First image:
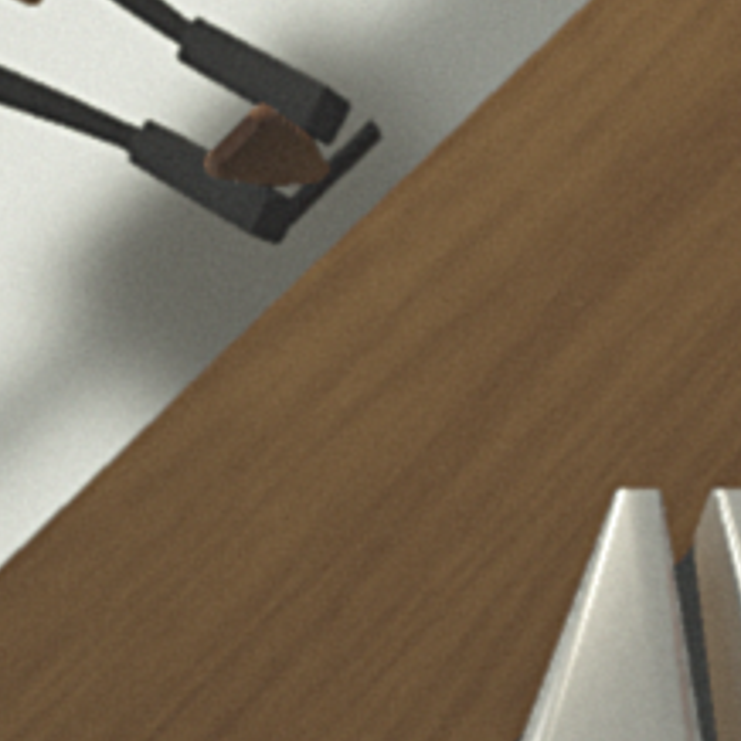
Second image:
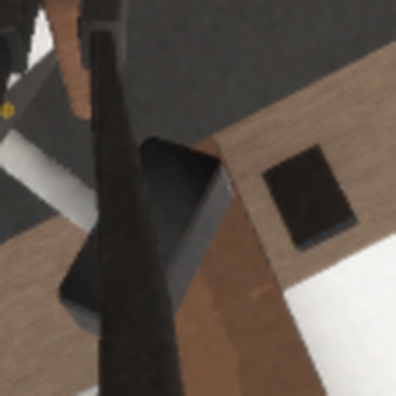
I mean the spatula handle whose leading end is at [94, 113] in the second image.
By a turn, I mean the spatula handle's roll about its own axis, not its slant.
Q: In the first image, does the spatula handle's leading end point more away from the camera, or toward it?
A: toward

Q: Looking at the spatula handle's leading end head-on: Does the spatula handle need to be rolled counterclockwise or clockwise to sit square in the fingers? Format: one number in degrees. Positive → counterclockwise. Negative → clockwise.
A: 18.0

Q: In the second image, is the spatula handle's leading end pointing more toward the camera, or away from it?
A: away
